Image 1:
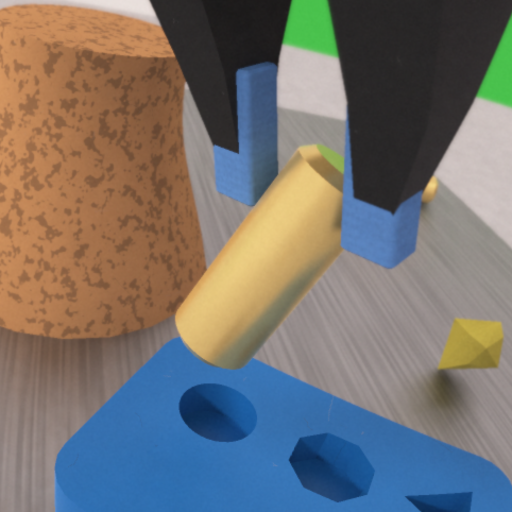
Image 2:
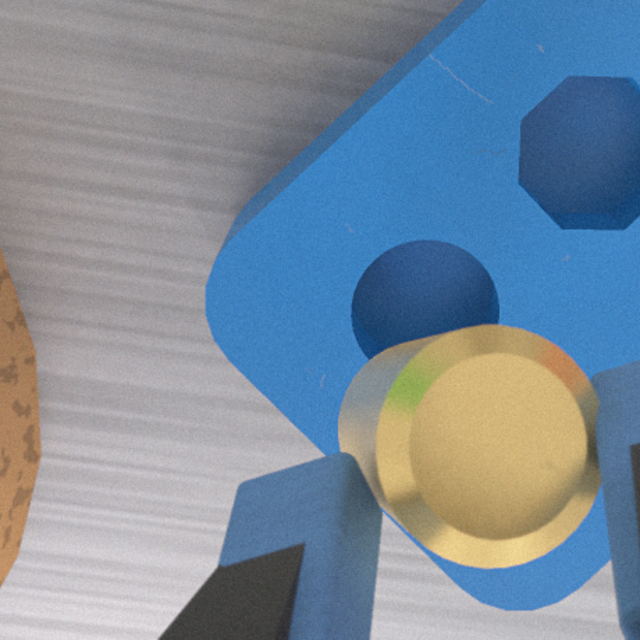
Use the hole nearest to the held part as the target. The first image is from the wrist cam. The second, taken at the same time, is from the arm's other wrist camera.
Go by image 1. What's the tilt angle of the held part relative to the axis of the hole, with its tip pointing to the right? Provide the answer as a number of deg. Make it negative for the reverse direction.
-19.1
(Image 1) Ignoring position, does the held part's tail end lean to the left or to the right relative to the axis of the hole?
right
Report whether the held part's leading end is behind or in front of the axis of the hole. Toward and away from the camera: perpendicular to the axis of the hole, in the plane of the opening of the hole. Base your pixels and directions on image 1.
in front
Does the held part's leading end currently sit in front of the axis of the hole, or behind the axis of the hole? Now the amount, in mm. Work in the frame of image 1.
in front, 2 mm
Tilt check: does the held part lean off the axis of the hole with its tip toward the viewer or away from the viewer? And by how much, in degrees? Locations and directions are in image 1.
toward, 5.5 degrees
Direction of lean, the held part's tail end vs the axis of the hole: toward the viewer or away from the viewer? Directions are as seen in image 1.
away
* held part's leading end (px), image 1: [207, 342]
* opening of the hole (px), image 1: [218, 411]
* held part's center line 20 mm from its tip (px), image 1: [269, 265]
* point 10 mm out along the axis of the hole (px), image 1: [228, 378]
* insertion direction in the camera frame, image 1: [-0.30, 0.87, 0.40]
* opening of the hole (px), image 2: [425, 312]
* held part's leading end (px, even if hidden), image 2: [419, 425]
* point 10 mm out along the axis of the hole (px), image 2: [429, 339]
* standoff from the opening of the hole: 19 mm
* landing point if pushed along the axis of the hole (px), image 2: [413, 363]
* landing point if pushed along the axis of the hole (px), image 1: [189, 409]
